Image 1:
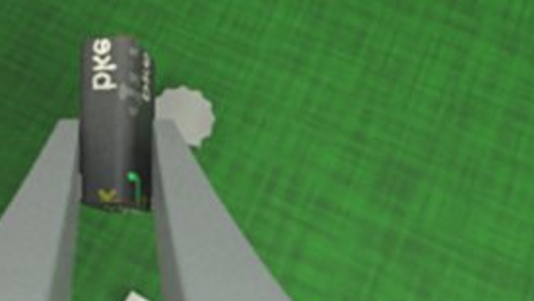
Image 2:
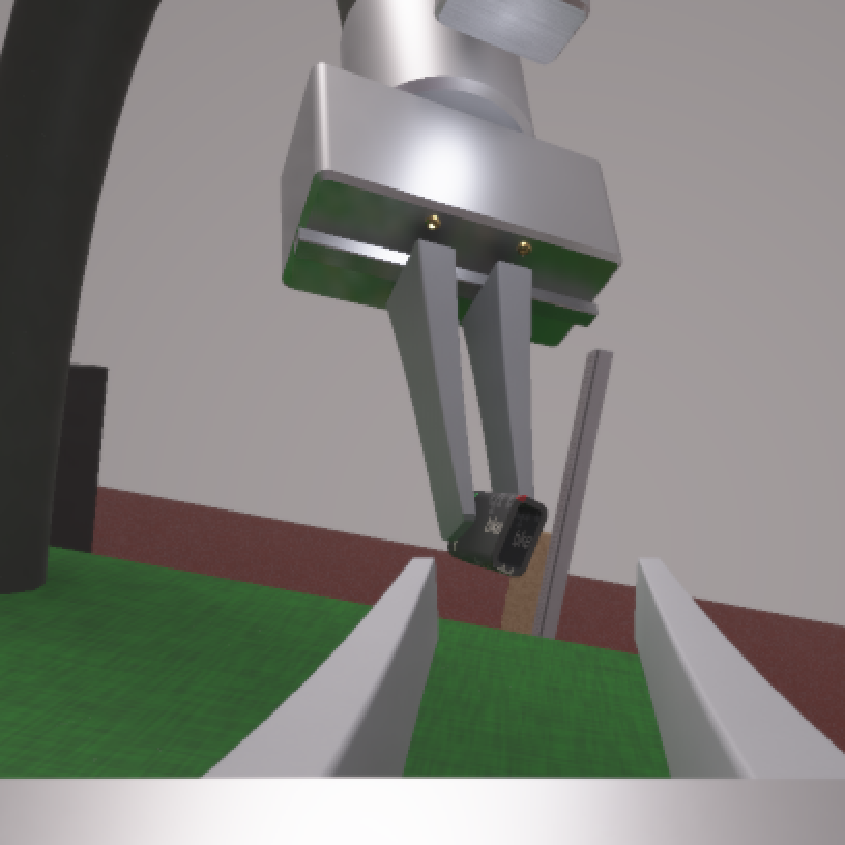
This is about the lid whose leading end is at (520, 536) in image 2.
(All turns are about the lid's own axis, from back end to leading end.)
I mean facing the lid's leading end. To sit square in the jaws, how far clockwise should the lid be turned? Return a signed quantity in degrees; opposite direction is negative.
-17.5
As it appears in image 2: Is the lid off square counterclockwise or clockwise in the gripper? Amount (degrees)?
17.5 degrees clockwise
